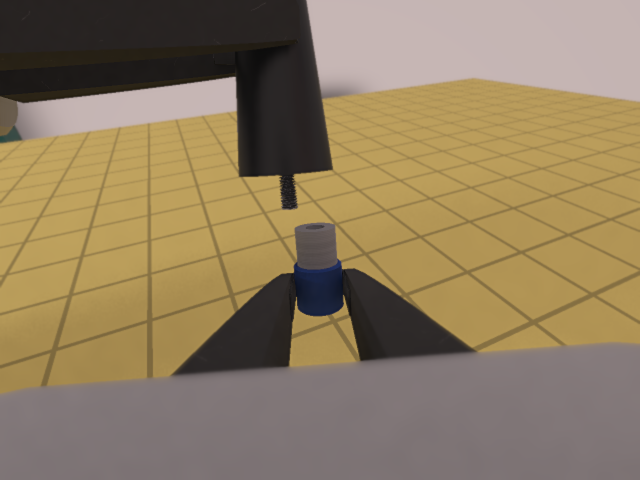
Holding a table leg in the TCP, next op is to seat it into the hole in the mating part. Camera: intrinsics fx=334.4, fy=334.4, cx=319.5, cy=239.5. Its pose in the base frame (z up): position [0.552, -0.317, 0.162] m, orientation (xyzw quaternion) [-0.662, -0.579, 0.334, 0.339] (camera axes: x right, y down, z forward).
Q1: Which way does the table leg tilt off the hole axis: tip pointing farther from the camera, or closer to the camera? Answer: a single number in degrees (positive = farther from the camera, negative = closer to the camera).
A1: -1
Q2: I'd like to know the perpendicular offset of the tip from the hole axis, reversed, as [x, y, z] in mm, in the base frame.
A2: [0.0, 8.1, -0.1]
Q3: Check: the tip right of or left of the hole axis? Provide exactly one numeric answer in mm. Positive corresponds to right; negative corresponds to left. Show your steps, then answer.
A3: Tip at (289, 208), hole at (314, 227)
Gap along the axis ≈ 7.2 mm
Pushed straight in, it lands at (291, 229)
Its miss has a component of 23.2 px left
Scale that way ≈ 2.87 px/mm
Offset = 23.2 / 2.87 = 8.1 mm
Final answer: -8.1
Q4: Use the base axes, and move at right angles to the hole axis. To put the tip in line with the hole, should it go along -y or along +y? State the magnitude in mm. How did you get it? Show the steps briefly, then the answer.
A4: Move right ≈ 8.1 mm, along [0.02, 1.00, -0.01]
Move farther from the camera ≈ 0.1 mm, along [-0.95, 0.02, -0.31]
y: 8.1 × 1.0 + 0.1 × 0.02 = 8.1 mm
Final answer: 8.1 mm +y
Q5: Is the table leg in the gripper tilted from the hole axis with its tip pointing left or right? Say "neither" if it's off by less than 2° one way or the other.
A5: neither
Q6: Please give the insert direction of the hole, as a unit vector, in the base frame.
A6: [0.31, -0.01, -0.95]
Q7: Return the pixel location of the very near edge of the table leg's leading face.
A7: (289, 210)
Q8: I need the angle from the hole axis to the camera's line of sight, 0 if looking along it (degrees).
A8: 77
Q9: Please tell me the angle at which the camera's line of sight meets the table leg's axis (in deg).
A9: 82
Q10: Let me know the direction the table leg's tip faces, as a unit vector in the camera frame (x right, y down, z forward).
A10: [0.07, 0.97, 0.24]
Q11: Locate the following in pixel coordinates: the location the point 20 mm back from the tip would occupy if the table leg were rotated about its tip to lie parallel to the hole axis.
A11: (284, 148)
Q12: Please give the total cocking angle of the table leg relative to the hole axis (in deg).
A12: 1
